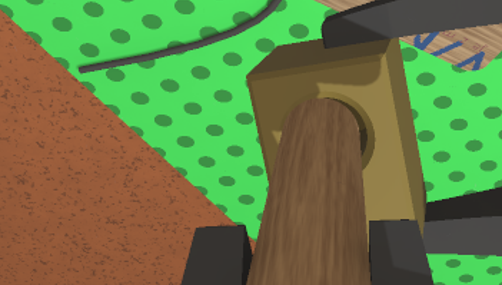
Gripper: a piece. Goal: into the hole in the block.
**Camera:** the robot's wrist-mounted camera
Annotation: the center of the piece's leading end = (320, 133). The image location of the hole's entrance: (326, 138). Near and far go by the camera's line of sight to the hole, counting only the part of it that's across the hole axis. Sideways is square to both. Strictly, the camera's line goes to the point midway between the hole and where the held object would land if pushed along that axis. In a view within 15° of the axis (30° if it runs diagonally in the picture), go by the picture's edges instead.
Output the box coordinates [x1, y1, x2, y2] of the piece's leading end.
[289, 103, 352, 163]

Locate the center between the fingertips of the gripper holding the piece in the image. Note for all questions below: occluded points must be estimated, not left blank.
(309, 238)

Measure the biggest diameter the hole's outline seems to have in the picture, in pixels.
80 px

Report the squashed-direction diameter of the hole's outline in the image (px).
76 px

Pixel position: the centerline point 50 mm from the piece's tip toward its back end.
(313, 231)

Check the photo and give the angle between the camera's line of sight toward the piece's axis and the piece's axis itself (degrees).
16 deg

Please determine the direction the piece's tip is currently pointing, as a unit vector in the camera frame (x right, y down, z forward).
[-0.02, -0.20, 0.98]

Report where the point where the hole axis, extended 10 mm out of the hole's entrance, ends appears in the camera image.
(319, 153)

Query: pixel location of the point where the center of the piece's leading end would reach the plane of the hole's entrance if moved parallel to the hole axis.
(329, 117)

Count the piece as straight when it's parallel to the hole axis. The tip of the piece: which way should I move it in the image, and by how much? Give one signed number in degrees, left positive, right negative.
-6°

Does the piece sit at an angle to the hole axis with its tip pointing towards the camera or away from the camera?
Away

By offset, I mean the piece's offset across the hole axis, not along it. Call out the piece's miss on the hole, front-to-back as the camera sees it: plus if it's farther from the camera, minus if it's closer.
-4 mm

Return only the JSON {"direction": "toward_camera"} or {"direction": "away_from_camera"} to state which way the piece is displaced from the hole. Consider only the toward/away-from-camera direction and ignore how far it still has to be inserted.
{"direction": "toward_camera"}
